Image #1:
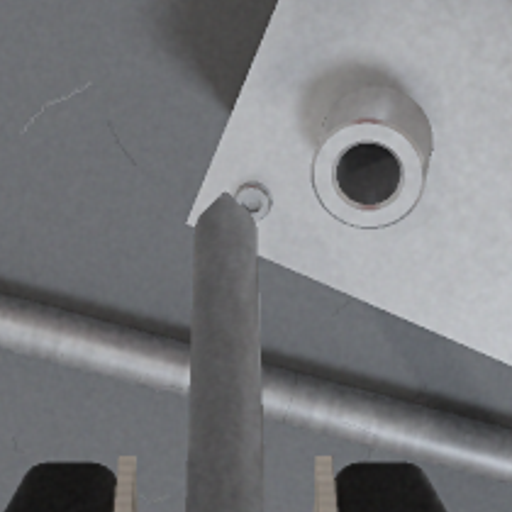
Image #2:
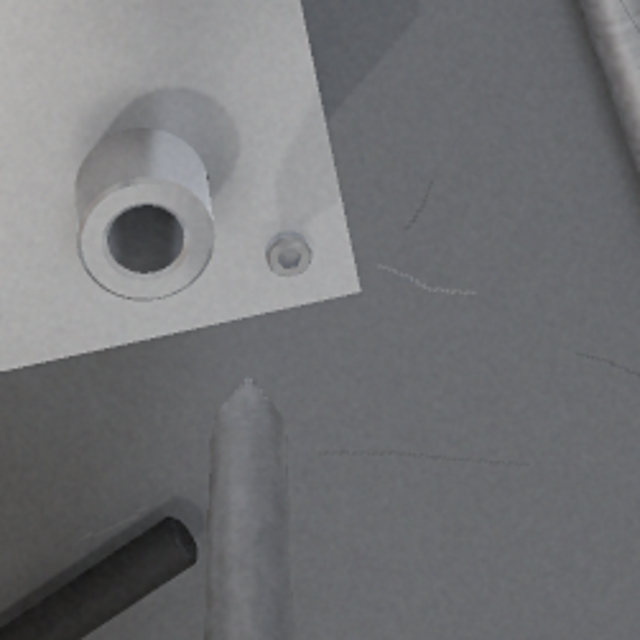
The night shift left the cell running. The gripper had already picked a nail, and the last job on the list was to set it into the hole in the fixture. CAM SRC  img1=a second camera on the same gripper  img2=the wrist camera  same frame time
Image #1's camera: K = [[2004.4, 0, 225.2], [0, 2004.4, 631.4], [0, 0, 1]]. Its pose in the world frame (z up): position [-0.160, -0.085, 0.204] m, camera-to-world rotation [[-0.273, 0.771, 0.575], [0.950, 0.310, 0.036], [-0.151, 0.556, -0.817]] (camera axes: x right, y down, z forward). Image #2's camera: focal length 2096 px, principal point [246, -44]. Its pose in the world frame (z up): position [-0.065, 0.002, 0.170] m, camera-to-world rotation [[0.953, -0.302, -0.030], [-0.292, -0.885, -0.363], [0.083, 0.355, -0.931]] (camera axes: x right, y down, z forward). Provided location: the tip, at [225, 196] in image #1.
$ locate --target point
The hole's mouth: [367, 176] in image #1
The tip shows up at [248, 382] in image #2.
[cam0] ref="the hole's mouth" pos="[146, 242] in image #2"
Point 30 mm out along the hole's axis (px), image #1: [335, 306]
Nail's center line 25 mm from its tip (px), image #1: [225, 307]
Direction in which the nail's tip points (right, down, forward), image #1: [0.00, -0.56, 0.83]
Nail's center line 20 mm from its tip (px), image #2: [248, 503]
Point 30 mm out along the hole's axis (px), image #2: [163, 454]
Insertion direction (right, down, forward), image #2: [-0.08, -0.36, 0.93]
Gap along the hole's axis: 5 mm
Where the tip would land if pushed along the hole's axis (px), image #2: [243, 350]
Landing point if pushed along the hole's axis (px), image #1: [233, 177]

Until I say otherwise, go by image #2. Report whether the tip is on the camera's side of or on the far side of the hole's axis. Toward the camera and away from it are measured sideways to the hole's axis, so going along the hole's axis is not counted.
Far side

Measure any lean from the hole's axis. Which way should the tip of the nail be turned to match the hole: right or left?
Left

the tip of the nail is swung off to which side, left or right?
right

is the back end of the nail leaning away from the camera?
no

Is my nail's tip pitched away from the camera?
Yes.

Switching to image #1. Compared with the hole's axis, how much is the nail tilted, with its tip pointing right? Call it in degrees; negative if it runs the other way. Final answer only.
-8
